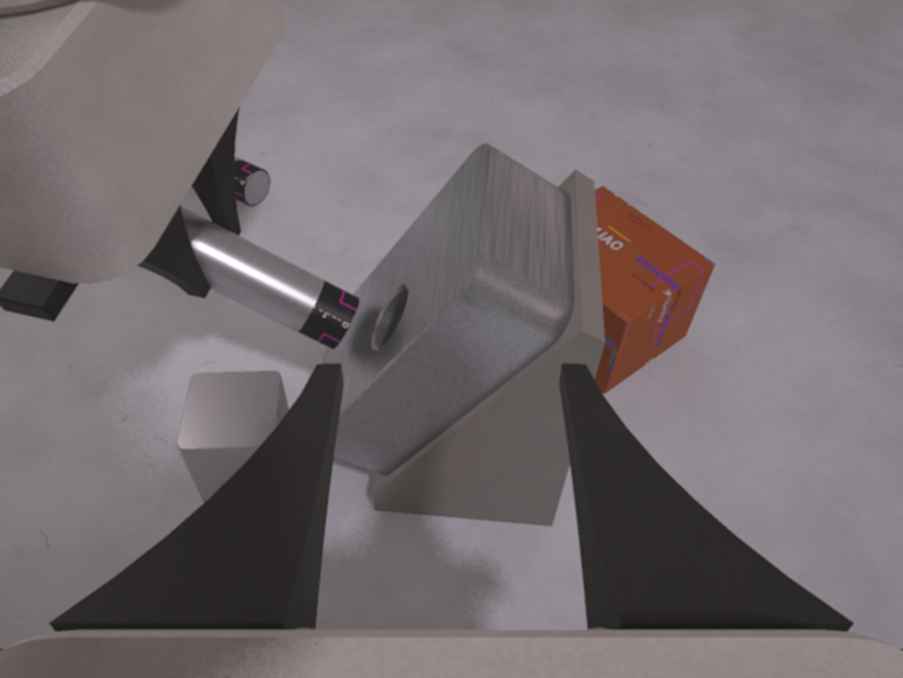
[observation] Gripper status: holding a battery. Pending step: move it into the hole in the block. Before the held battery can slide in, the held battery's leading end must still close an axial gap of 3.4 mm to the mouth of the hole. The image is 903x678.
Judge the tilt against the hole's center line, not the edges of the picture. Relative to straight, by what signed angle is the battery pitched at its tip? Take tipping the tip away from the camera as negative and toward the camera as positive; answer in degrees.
+6°
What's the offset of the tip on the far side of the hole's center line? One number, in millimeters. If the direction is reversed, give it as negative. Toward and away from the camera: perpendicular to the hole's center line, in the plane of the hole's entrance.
33.3
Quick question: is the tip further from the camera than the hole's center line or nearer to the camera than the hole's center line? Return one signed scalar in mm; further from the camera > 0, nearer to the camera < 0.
33.3
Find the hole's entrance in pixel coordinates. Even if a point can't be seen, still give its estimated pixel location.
[389, 317]
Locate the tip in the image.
[346, 323]
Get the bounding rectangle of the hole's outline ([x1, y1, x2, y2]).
[372, 287, 406, 347]
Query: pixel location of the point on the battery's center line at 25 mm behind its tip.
[283, 292]
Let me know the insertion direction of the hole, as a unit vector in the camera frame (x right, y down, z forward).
[0.83, 0.41, 0.37]
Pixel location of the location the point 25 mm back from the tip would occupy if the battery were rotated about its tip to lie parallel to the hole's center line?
[283, 294]
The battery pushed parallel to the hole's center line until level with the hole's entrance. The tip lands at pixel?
[354, 327]
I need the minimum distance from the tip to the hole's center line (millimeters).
34.4
